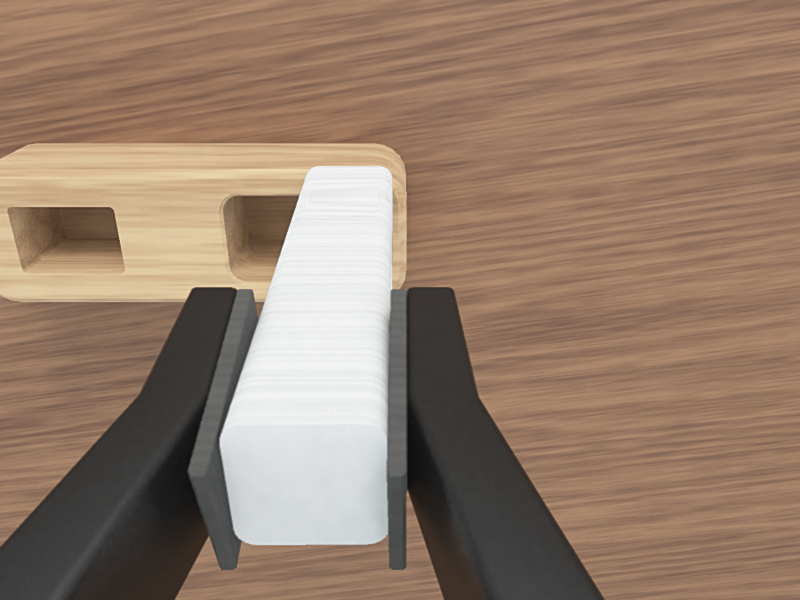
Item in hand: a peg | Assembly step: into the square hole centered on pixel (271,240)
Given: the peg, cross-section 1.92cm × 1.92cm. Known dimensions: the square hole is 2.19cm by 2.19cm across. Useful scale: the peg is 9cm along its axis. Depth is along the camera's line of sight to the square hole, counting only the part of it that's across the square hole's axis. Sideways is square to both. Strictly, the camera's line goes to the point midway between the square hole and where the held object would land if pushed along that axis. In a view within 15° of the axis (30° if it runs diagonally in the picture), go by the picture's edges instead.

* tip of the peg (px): (350, 207)
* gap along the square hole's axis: 2.6 mm
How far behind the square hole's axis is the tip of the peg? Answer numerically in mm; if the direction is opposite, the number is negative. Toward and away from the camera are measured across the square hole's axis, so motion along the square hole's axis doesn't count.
-15.6
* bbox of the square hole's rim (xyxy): [220, 196, 320, 282]
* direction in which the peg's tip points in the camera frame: [-0.01, -0.49, 0.87]
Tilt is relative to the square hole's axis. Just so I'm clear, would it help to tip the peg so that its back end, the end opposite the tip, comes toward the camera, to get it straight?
Yes
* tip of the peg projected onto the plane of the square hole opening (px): (351, 203)
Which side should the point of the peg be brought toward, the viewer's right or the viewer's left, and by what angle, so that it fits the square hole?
The viewer's right, 1.7°
